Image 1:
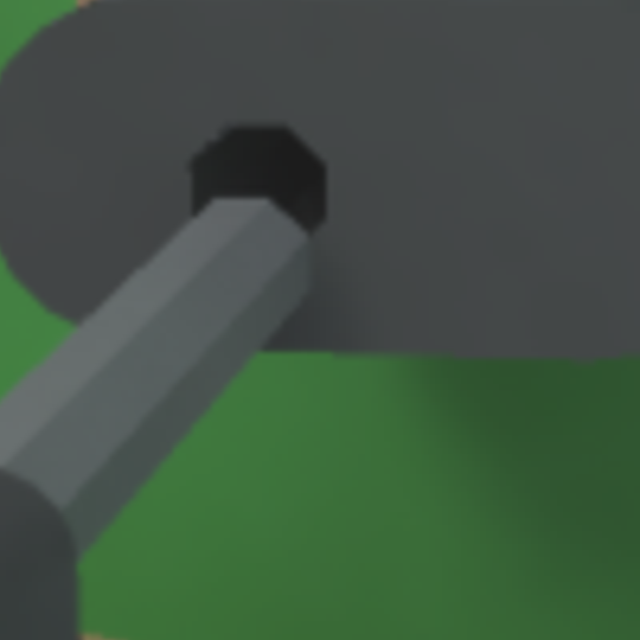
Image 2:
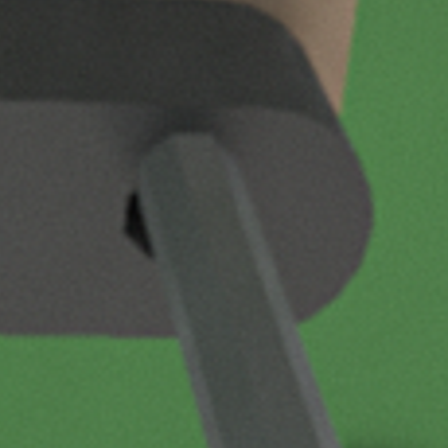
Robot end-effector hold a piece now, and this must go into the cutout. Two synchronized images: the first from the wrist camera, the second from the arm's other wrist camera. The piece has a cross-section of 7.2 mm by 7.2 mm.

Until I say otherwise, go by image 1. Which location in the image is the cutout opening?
(258, 190)

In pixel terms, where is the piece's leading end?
(244, 262)

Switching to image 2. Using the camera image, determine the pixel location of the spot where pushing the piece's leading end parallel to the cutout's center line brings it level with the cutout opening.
(184, 171)

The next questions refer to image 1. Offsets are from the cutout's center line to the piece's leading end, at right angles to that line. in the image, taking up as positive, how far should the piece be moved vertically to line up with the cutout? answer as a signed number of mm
+4 mm

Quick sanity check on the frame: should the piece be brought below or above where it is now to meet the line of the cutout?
Above

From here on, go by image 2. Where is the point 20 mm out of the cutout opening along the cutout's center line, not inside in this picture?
(214, 341)

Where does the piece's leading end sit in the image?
(187, 177)

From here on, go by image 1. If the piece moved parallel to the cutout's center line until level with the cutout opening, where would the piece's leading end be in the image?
(250, 257)

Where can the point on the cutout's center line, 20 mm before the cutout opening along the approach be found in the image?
(140, 292)

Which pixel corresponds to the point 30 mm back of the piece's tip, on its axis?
(63, 452)

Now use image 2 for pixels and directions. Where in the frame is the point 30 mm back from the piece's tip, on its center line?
(247, 367)

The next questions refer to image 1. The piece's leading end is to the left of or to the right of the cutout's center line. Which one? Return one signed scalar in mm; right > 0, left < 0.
-1

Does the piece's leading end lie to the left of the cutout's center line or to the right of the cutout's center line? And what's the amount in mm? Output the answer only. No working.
left, 1 mm

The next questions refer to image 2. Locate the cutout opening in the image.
(173, 215)

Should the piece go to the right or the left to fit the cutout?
It should go to the left.

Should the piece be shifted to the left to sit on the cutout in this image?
Yes

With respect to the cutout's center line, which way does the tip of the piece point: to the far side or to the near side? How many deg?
far side, 1°

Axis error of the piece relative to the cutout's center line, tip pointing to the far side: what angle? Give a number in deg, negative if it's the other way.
1
